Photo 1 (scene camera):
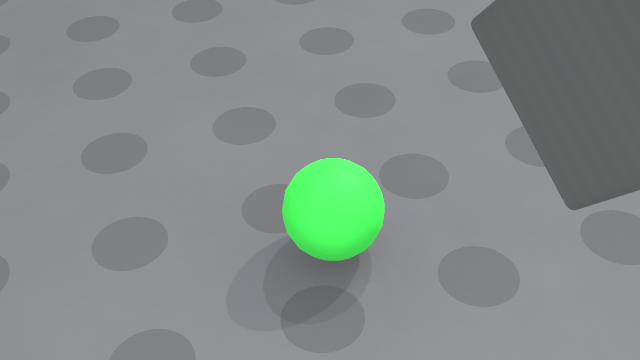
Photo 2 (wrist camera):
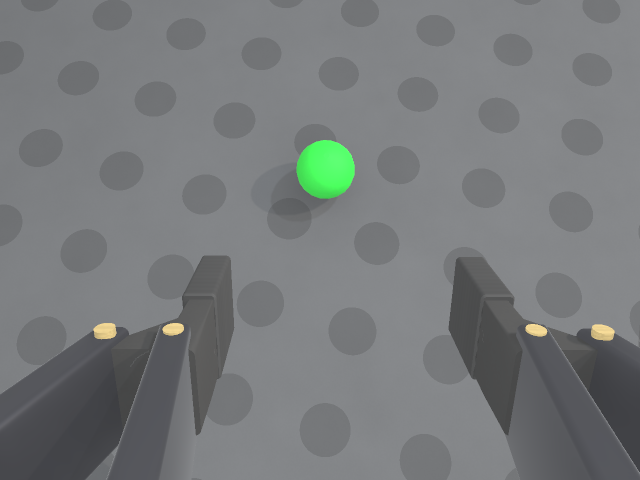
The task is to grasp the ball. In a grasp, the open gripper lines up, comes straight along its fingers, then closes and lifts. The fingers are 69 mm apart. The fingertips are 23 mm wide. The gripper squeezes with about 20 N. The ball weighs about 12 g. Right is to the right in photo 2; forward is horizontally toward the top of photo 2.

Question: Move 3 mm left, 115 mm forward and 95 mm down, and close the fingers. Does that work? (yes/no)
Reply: no

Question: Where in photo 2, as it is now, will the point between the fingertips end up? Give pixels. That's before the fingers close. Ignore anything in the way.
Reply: (324, 132)

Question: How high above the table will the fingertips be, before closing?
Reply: 37 mm

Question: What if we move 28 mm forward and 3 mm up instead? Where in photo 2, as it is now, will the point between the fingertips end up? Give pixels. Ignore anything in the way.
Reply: (341, 208)

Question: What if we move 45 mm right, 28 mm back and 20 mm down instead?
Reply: (473, 389)

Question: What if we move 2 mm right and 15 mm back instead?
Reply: (350, 343)
